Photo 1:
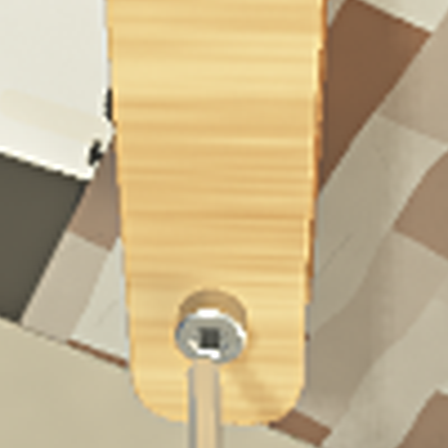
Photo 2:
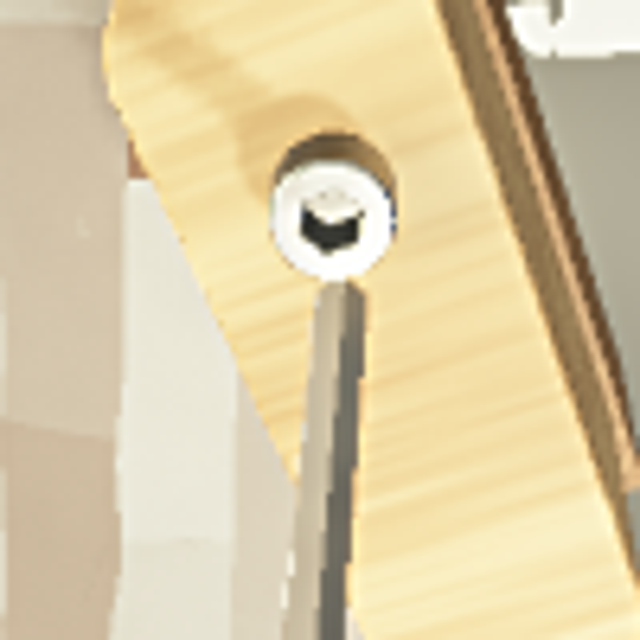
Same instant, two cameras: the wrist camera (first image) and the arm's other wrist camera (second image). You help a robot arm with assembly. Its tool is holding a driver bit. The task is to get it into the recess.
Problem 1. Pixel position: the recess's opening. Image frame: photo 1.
[209, 341]
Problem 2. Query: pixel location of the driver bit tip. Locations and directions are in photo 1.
[203, 370]
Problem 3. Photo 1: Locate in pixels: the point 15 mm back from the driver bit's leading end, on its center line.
[205, 428]
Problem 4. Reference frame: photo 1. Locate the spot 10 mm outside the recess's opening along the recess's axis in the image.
[204, 385]
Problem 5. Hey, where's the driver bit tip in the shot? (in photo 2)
[341, 299]
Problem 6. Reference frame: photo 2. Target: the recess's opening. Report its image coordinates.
[332, 223]
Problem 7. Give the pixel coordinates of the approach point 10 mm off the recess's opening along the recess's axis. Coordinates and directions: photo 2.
[329, 281]
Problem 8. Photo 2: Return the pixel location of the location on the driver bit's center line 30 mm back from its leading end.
[317, 584]
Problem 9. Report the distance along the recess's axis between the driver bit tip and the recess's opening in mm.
9 mm
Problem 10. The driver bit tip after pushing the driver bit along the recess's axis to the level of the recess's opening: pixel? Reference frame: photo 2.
[343, 245]
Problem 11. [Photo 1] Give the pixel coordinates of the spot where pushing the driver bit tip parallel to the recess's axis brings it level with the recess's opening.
[208, 329]
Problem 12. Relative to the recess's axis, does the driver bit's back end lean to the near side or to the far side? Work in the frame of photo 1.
near side
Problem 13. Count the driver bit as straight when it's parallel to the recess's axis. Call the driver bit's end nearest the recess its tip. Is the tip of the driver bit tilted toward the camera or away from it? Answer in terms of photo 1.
away
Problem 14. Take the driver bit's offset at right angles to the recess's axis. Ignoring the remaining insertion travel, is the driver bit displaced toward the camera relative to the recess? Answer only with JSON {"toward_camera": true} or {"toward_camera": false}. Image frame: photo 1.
{"toward_camera": true}
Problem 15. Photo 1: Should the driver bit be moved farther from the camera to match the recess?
Yes
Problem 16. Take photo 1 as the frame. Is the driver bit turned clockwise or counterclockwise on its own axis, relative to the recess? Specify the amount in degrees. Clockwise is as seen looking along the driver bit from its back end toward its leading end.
Unclear from this view: somewhere between 17° clockwise and 11° counterclockwise. I'd look again from closer, or from another side.
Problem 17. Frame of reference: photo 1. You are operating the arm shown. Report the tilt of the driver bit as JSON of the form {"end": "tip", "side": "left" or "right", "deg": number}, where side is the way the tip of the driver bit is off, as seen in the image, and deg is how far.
{"end": "tip", "side": "left", "deg": 5}
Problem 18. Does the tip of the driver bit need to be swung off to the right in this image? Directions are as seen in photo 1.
Yes.
